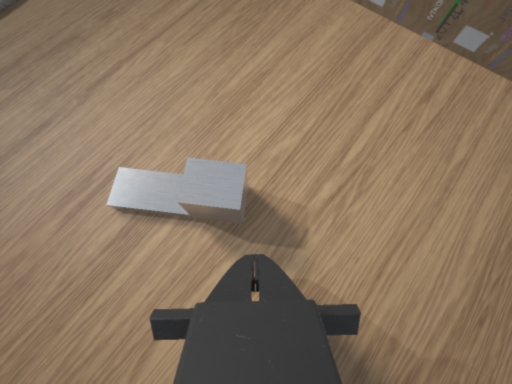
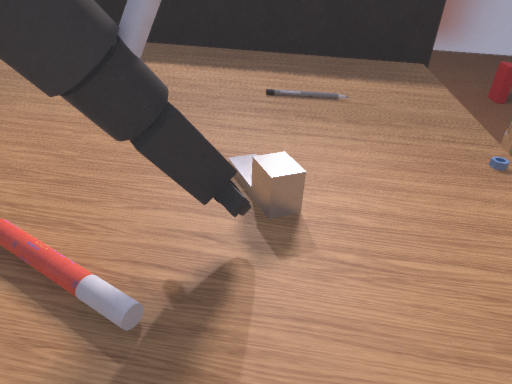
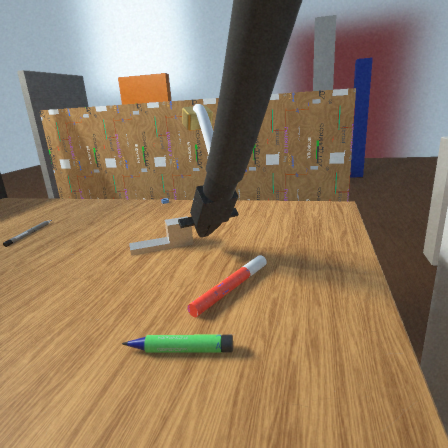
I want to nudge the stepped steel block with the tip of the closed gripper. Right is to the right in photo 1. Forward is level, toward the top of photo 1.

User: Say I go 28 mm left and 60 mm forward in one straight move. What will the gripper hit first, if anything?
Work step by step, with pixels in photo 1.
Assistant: Path of the gripper's tip: (254, 259) to (214, 171)
Height above the table: 25 mm to 25 mm
After 28 mm, a finger hits the stepped steel block at (241, 214).
Answer: The stepped steel block
